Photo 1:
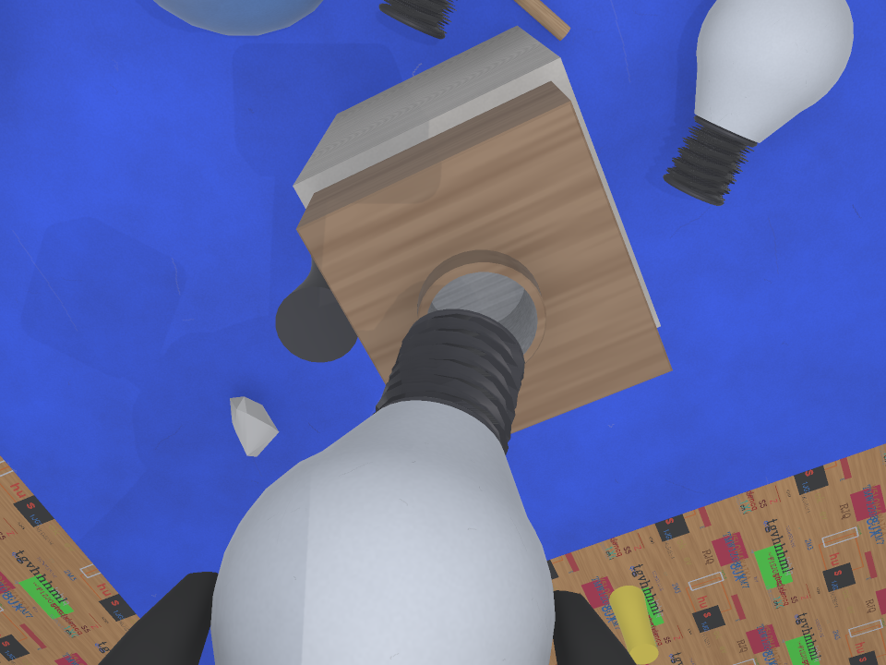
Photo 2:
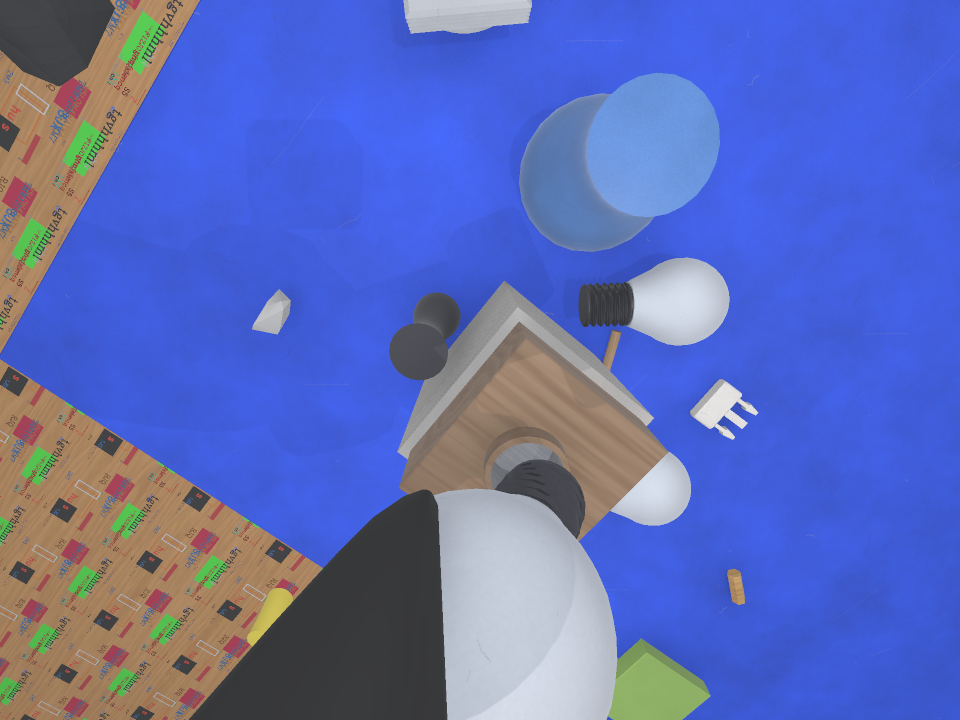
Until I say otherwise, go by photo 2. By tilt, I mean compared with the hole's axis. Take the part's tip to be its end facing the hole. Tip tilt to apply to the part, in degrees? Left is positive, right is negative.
+19°
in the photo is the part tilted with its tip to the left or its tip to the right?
right
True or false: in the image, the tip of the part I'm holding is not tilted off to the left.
True
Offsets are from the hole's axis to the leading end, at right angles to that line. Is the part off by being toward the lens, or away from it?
Toward the lens, 6 mm.
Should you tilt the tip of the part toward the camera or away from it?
toward
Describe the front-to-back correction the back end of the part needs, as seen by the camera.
Leaning away from the camera
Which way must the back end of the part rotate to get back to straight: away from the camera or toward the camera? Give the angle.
Away from the camera, 11°
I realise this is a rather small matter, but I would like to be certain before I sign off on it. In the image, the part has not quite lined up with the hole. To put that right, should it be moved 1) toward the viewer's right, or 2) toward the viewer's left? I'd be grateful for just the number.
2
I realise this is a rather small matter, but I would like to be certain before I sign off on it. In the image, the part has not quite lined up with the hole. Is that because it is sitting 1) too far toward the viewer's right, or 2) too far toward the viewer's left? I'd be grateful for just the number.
1
